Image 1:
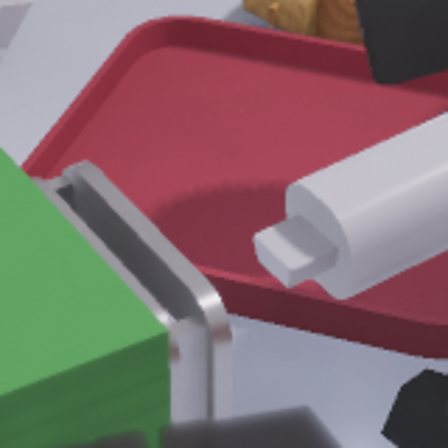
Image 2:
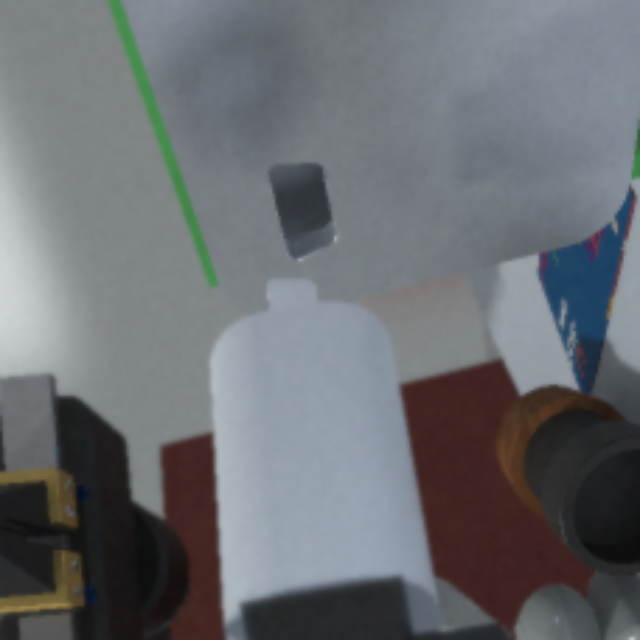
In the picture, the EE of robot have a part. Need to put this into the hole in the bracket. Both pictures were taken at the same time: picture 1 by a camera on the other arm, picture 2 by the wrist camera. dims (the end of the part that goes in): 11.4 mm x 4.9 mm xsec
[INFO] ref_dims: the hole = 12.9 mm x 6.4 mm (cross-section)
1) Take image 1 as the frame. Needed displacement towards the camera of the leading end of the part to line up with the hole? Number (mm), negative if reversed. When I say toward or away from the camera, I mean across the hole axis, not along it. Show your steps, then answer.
Image 1: tip at [272, 263], hole at [183, 317]
Image 2: tip at [299, 315], hole at [304, 210]
Let g be the gap along the axis, d the offset away from image 1's camera, and s the offset downward in image 1
s ≈ -2.9 mm
In image 1 it looks 16.6 mm out along the axis: 0.92 g - 0.38 d = 16.6
In image 2 it looks -3.6 mm across the axis (right is positive): 0.71 d + 0.7 s = -3.6
Solving: g = 17.1 mm, d = -2.2 mm
Final answer: -2.2

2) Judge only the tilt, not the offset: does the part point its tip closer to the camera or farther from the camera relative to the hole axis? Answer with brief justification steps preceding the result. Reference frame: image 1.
Tip at [272, 263]
30 mm back along its center line: [421, 193]
If it were straight, that would be at [421, 207]
The difference has a component of 5.2 px closer to the camera
At about 3.17 px/mm, that's 5.2 / 3.17 = 1.6 mm
Its rear end leans asin(1.6 / 30) = 3° that way, so its tip points farther from the camera
Final answer: Farther
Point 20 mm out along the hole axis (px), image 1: [288, 276]
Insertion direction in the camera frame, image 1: [-0.85, 0.36, -0.38]
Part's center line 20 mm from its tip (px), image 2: [316, 457]
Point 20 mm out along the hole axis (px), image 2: [337, 329]
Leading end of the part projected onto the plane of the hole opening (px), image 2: [274, 215]
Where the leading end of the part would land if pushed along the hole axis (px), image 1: [181, 297]
